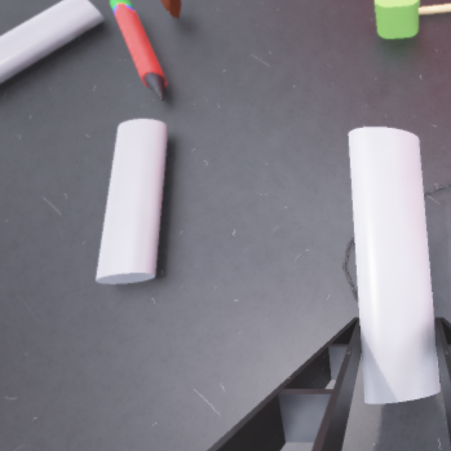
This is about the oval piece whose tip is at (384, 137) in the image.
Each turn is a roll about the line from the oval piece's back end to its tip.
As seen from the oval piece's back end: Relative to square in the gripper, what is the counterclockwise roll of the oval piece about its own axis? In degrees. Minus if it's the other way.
-19
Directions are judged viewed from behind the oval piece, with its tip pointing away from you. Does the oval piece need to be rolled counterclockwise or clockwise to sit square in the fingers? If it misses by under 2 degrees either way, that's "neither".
Counterclockwise
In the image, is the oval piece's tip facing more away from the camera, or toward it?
Away
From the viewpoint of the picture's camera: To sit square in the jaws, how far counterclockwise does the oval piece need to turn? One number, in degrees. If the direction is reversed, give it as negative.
19
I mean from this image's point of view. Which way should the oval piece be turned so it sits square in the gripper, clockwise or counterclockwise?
Counterclockwise
